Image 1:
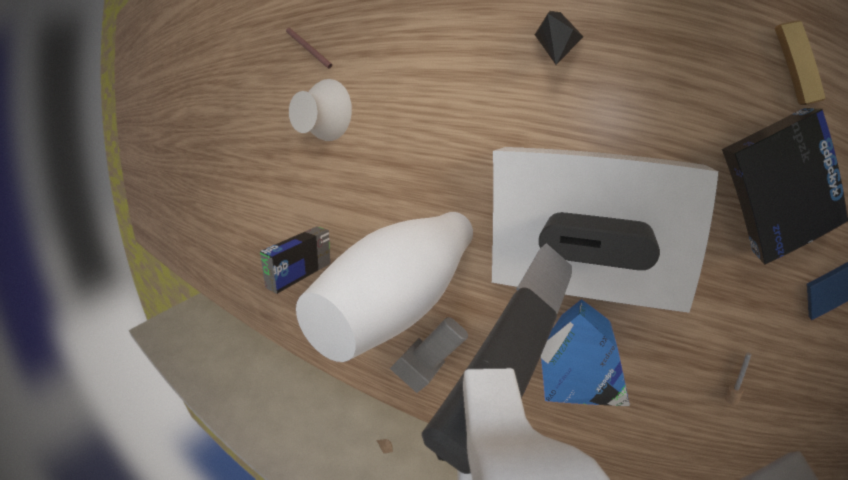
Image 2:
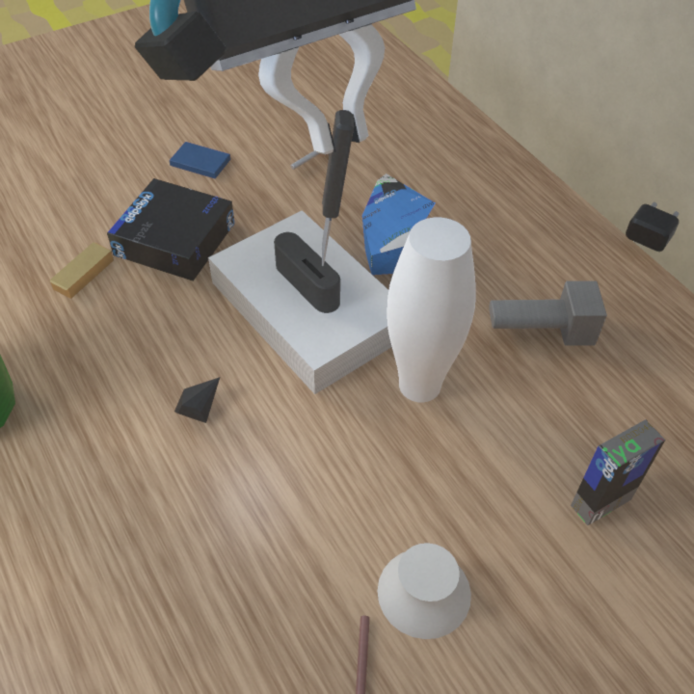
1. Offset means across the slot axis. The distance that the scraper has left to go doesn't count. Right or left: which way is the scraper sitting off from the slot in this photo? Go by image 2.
right
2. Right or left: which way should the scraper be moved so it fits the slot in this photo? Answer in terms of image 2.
left
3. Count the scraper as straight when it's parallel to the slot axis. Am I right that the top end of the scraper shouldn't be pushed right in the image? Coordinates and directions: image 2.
Yes
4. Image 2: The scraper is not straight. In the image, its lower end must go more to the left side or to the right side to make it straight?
right
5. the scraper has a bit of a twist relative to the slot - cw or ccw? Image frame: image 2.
cw
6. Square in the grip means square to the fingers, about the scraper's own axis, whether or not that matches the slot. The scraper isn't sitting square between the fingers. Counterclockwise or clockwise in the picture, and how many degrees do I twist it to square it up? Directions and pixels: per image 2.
Counterclockwise, 31°
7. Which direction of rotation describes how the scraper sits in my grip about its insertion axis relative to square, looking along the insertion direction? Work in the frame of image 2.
Clockwise
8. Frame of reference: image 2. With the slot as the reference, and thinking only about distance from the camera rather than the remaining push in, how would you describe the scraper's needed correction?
Further from the camera
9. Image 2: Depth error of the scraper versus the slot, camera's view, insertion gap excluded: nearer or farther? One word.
nearer
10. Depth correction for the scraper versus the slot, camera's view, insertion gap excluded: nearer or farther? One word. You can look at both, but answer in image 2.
farther
